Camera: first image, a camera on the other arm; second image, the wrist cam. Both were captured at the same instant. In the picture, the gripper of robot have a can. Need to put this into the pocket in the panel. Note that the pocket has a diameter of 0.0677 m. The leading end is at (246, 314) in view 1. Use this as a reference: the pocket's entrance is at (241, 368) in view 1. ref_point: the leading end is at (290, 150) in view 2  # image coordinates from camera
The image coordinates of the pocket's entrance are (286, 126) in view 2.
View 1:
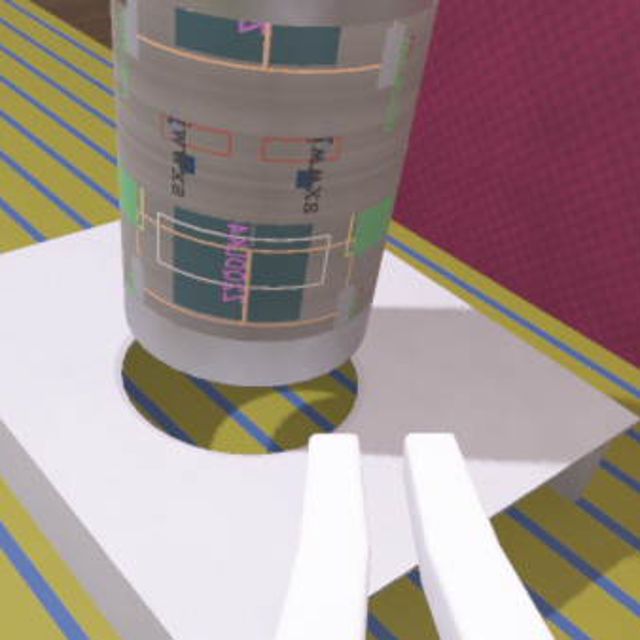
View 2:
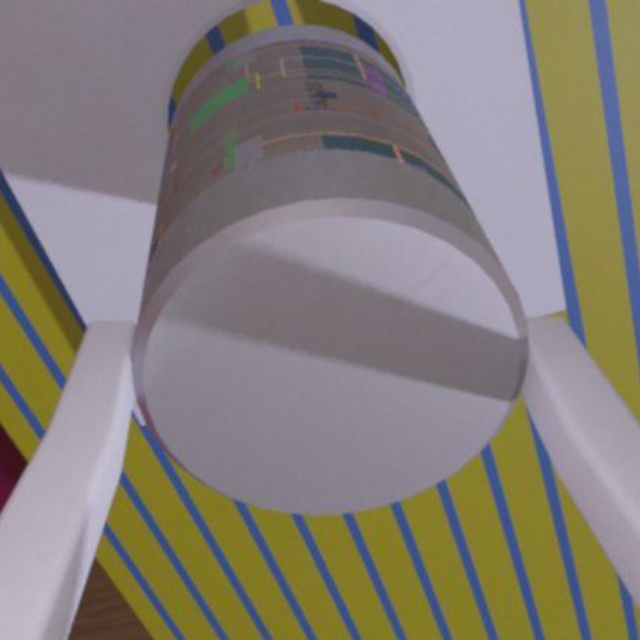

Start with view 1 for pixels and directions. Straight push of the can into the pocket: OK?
Yes. It's lined up and straight, so guide it straight in.
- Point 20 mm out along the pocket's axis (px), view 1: (246, 310)
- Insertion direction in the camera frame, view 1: [-0.08, 0.69, 0.71]
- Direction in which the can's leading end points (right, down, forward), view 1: [-0.07, 0.70, 0.71]
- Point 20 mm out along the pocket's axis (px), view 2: (290, 152)
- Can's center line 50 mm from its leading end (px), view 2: (304, 239)
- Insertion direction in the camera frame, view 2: [0.05, -0.58, 0.81]
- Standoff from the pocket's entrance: 18.8 mm
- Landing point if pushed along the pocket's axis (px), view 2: (286, 125)
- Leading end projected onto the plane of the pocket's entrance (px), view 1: (241, 369)
